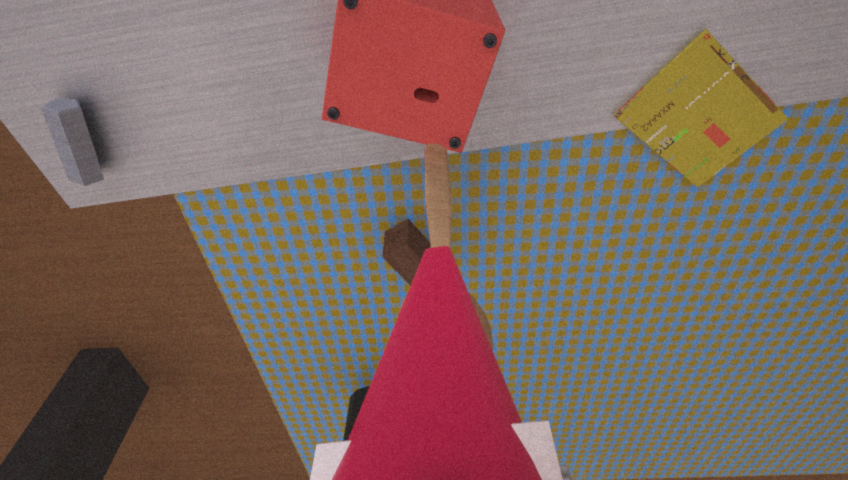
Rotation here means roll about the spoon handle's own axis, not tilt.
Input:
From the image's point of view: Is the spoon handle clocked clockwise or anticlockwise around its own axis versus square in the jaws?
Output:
Clockwise
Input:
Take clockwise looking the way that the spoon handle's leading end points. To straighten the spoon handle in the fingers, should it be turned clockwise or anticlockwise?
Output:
Anticlockwise
